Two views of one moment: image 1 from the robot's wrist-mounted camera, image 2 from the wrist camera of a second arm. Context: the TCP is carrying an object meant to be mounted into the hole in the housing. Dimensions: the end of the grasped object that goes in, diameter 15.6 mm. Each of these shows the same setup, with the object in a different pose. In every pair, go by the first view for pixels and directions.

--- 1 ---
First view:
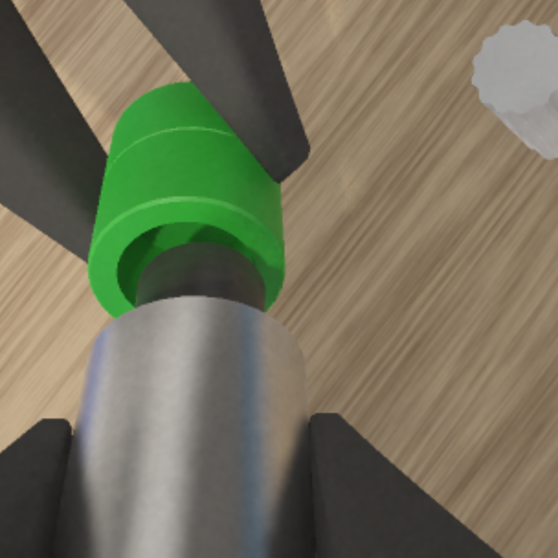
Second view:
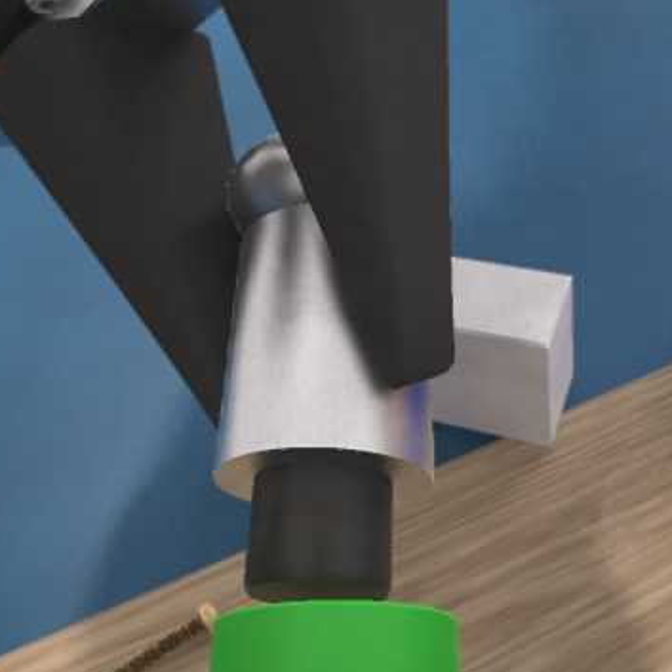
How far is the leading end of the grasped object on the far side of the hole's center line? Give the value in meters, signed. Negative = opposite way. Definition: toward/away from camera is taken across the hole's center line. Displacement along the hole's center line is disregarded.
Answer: -0.001
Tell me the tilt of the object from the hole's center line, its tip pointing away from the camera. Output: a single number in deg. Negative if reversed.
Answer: -1
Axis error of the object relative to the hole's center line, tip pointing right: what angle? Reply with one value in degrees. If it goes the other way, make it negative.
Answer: +1

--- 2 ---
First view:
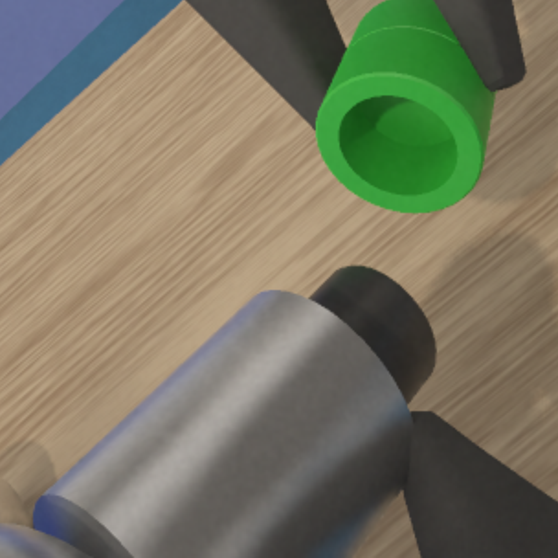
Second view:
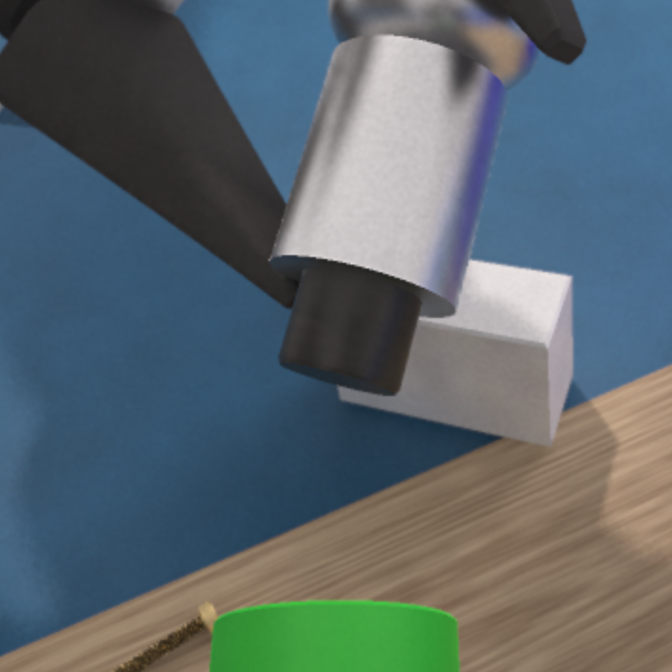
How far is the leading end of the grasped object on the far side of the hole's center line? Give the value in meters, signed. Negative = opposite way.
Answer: +0.002
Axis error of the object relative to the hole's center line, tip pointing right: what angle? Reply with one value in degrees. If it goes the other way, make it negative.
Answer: +21

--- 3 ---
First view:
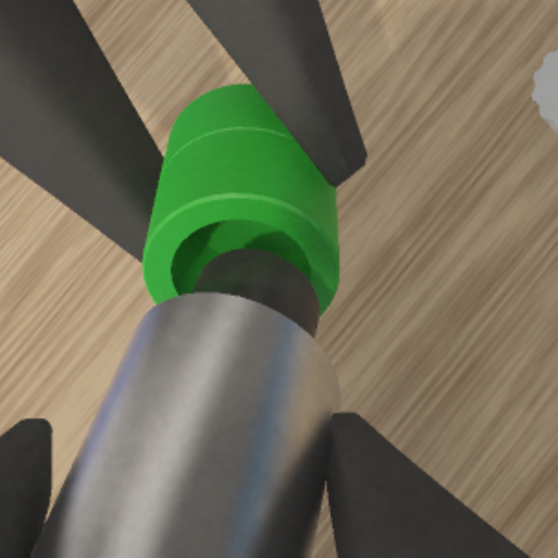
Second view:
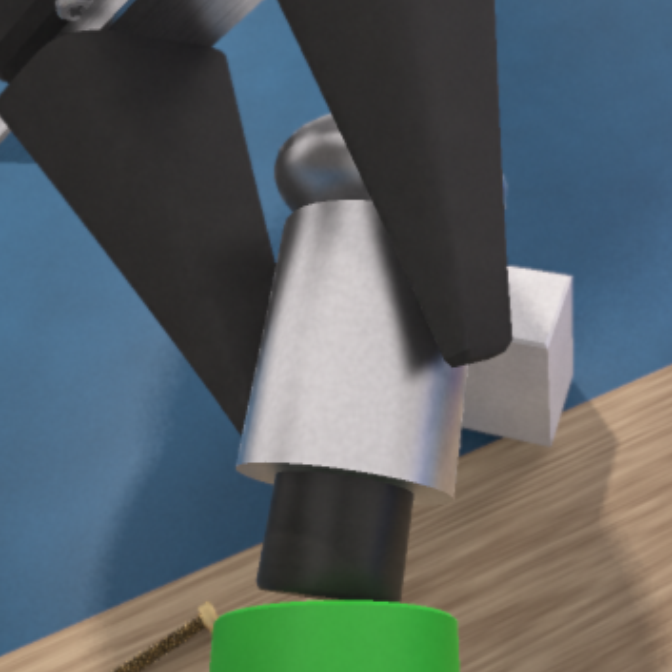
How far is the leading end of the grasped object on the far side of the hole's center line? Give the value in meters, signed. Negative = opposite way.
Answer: +0.001
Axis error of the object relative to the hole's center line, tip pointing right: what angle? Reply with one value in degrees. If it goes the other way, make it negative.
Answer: +12

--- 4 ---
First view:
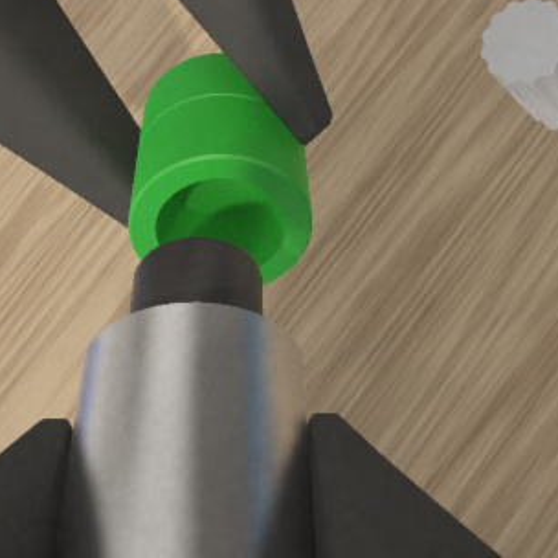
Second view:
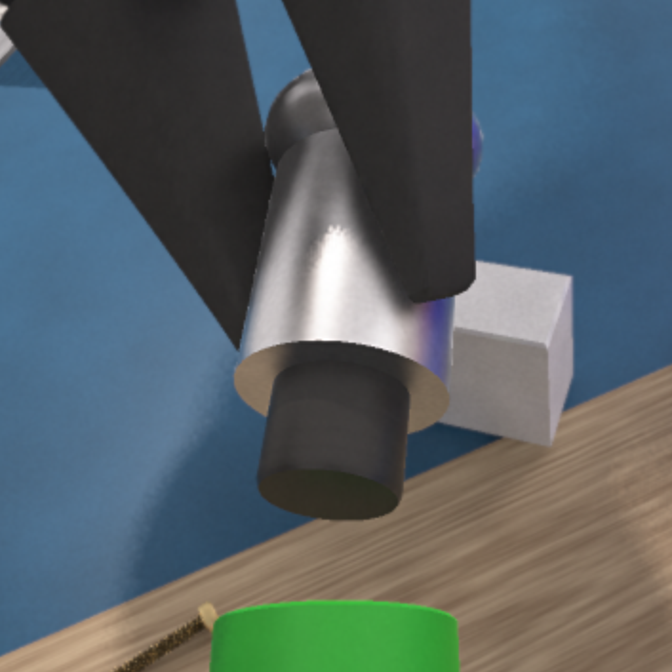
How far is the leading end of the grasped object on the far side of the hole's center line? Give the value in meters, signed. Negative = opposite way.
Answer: -0.004
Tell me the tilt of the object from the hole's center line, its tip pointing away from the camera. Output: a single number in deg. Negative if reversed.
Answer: -7
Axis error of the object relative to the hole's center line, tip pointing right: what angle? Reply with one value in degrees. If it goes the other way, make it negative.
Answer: 0

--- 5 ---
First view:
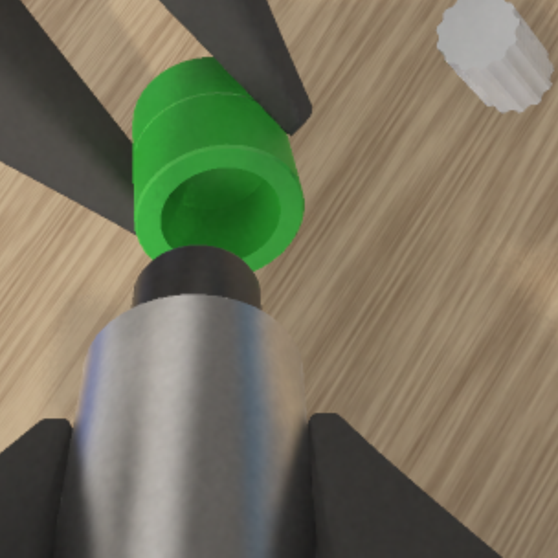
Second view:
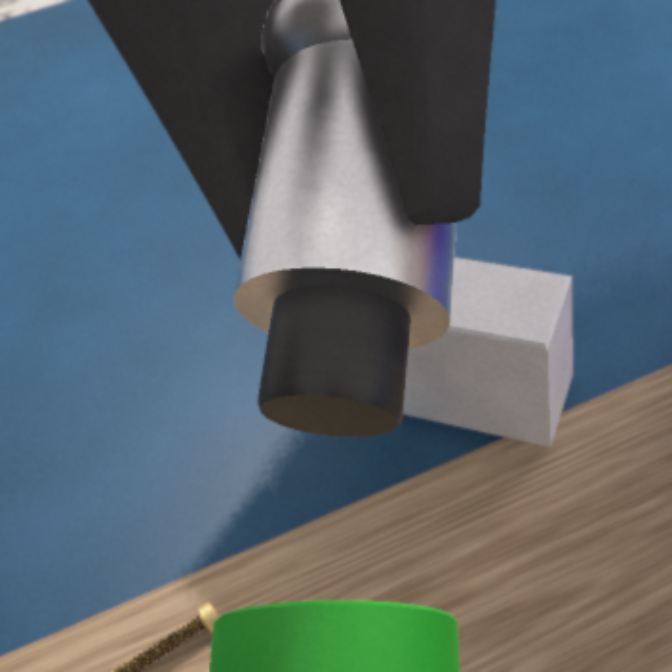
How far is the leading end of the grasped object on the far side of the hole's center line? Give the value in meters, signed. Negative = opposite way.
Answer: -0.006
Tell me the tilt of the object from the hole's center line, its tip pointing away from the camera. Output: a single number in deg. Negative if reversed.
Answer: -1
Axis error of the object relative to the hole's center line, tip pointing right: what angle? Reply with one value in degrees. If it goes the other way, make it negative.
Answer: +7

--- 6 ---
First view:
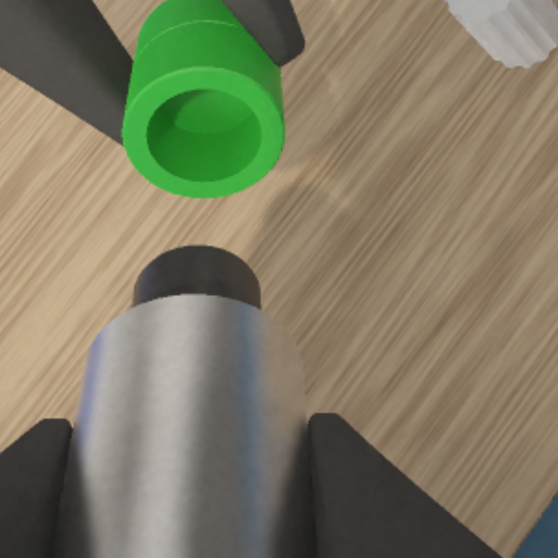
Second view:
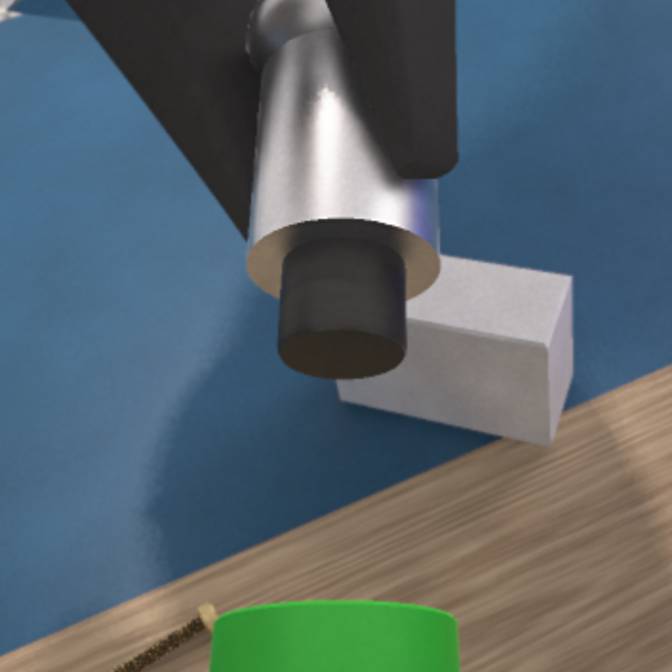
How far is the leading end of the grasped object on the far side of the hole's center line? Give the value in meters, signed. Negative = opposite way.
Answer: 0.000
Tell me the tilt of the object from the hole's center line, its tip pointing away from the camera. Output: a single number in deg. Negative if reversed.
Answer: 0
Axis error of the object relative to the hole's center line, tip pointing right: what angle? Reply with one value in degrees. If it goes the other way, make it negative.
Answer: 0
